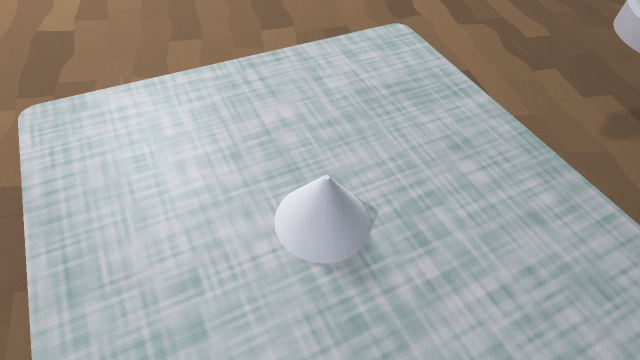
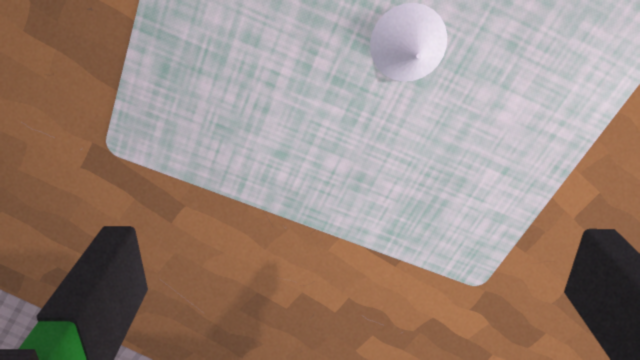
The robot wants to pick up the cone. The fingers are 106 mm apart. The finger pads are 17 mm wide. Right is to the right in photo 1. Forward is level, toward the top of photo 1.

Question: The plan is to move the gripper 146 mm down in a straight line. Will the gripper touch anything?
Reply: No.
